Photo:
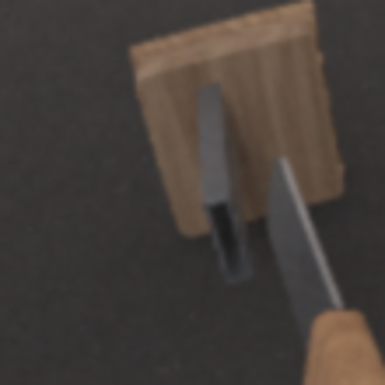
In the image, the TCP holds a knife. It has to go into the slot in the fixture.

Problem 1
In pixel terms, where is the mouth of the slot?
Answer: (228, 241)

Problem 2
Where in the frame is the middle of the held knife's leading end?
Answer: (272, 181)

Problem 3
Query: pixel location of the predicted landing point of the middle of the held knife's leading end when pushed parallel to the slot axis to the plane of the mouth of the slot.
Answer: (271, 176)

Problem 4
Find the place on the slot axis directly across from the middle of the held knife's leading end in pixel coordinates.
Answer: (229, 247)

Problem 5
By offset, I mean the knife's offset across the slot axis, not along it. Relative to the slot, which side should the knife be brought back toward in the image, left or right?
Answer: Left

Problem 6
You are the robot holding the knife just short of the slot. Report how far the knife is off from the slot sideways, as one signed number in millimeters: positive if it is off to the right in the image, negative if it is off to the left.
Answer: +13.2 mm

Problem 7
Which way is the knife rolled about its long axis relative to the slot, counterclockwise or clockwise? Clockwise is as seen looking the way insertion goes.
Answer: clockwise

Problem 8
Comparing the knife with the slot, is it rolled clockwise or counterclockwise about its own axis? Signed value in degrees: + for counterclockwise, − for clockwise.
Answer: -20

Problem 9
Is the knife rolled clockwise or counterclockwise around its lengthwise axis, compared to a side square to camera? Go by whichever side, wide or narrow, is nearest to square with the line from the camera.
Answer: clockwise

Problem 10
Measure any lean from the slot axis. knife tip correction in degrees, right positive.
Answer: 4

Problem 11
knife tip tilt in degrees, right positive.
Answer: -4

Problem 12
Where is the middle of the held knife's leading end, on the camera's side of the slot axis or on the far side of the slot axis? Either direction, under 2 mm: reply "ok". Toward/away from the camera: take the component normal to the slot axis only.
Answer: camera's side
